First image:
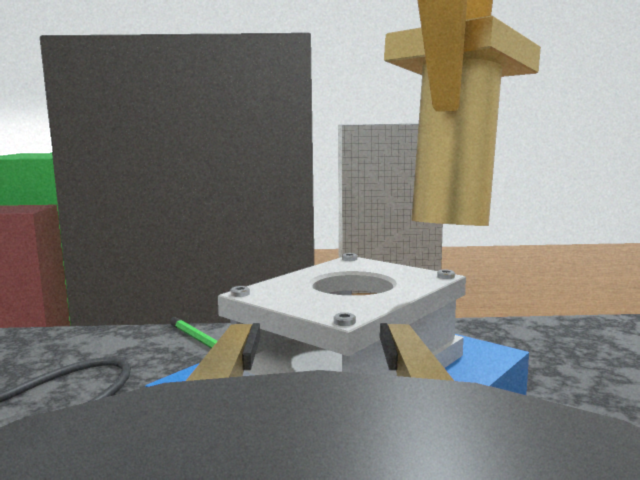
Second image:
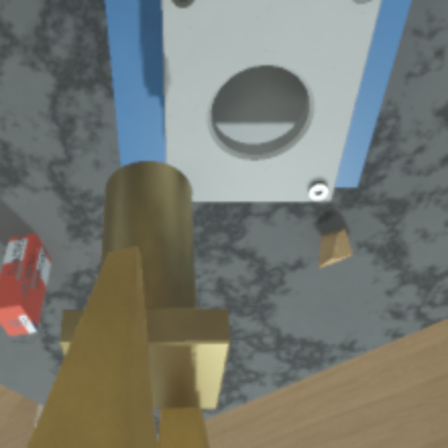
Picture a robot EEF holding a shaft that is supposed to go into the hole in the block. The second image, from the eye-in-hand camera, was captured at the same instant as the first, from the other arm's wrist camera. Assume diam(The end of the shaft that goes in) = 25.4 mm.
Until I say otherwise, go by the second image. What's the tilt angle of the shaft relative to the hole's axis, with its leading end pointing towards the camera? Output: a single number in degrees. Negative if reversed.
9
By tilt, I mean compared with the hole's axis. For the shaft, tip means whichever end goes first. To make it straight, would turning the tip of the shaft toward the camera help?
No
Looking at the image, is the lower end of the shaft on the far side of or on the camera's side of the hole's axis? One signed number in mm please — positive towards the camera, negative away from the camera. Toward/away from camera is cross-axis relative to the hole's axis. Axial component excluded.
-8
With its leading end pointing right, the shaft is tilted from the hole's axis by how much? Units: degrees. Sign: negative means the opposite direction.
-1
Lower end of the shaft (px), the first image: [449, 223]
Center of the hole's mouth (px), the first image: [352, 282]
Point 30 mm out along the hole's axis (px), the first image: [352, 201]
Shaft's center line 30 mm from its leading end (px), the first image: [456, 132]
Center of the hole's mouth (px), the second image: [260, 115]
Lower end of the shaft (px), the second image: [148, 193]
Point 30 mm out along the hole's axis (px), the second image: [268, 176]
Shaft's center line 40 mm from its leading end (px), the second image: [147, 308]
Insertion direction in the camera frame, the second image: [0.03, -0.79, 0.62]
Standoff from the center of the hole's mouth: 24 mm
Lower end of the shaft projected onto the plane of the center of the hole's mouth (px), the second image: [151, 144]
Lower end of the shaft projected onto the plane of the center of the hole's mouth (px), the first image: [447, 292]
